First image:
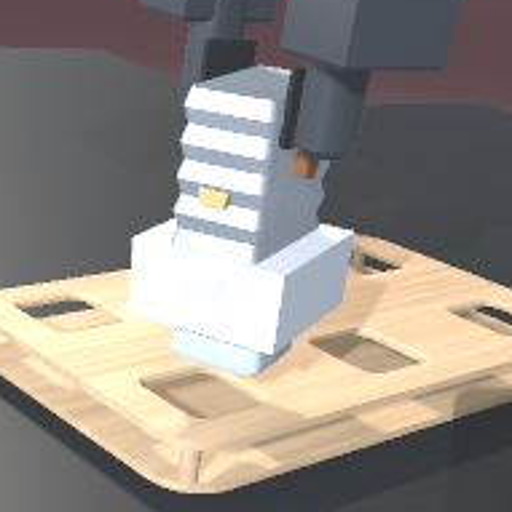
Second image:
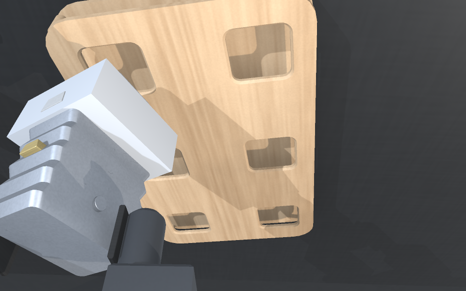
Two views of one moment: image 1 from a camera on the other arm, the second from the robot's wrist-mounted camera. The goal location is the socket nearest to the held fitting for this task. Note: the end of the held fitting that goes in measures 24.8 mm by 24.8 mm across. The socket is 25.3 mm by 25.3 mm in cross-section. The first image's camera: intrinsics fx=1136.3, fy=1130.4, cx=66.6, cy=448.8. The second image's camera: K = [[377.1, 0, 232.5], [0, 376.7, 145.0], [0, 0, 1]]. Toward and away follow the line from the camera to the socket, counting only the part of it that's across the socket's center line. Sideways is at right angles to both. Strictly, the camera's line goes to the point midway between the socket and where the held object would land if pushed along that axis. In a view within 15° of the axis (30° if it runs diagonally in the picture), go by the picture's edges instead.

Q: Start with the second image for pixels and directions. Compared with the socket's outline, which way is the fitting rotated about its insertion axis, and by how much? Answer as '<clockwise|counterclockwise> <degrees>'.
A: counterclockwise 21

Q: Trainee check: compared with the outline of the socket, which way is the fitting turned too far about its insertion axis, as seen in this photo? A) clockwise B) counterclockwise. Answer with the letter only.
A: B

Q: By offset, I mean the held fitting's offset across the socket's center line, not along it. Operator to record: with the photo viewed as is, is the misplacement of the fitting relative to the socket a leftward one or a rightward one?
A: Rightward

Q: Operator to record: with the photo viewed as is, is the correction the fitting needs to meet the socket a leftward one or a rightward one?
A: Leftward

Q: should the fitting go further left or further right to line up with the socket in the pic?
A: further left

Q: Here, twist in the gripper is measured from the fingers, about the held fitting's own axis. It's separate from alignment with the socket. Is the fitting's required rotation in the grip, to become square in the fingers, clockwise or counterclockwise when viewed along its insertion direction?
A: Clockwise

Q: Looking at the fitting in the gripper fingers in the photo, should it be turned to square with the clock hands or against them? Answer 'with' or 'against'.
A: with

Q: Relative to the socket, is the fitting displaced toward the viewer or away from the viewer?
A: Away from the viewer

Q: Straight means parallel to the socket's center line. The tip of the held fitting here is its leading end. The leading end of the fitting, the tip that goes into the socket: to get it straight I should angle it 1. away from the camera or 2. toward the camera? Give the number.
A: 2
